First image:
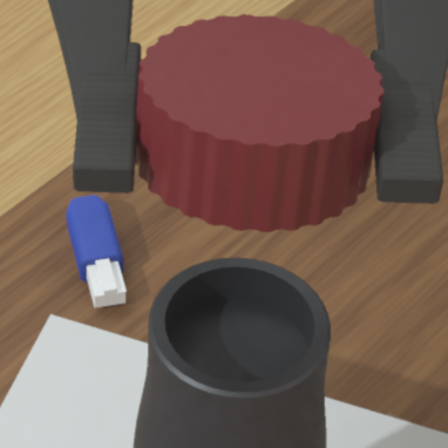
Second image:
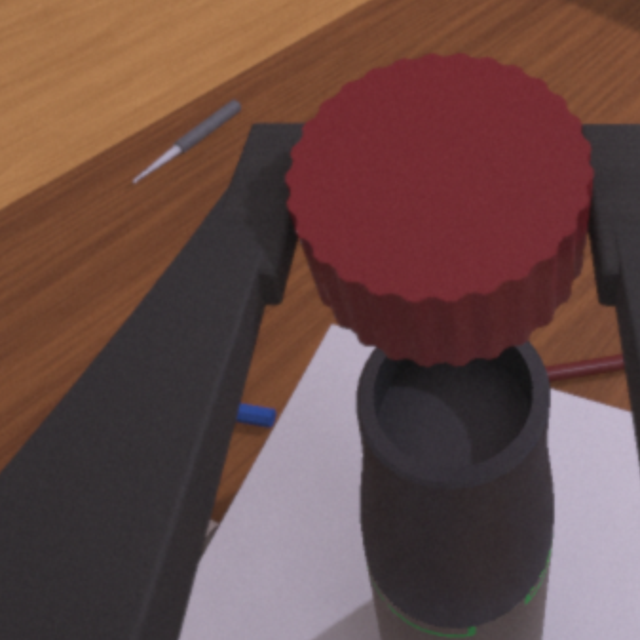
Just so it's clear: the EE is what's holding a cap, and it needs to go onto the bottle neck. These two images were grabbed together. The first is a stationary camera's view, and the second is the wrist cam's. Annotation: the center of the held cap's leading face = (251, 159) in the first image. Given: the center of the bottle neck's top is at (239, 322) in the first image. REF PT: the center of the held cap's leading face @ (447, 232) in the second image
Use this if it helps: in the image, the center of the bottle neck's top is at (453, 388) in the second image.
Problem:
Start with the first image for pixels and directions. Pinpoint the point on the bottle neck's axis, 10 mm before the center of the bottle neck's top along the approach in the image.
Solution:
(242, 290)
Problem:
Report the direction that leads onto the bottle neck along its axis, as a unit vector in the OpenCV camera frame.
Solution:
[0.03, 0.70, 0.71]
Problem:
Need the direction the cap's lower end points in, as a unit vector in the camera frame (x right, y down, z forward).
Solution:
[-0.02, 0.80, 0.60]
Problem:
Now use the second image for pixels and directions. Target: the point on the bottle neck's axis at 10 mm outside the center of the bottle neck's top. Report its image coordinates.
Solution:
(452, 357)
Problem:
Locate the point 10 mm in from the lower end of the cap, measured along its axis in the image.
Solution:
(443, 195)
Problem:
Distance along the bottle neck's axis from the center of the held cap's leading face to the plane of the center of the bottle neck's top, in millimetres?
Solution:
44.8 mm
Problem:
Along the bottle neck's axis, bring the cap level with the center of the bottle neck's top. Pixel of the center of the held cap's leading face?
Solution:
(453, 394)
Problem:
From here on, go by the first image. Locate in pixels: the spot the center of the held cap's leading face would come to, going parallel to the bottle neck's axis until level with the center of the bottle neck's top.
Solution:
(238, 317)
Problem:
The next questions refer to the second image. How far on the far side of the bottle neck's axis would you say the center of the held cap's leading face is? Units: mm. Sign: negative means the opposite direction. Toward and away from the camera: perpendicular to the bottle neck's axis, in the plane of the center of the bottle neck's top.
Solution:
-1.2
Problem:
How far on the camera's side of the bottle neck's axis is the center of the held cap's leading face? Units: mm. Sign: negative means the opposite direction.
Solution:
1.2
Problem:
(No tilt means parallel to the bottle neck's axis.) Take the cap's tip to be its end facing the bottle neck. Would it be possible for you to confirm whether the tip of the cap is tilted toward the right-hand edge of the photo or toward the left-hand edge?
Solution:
It is tilted toward the right-hand edge.
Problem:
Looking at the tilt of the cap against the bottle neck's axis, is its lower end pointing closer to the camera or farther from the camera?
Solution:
farther
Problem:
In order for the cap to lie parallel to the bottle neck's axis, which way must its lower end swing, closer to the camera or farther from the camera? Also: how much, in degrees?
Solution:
9° closer
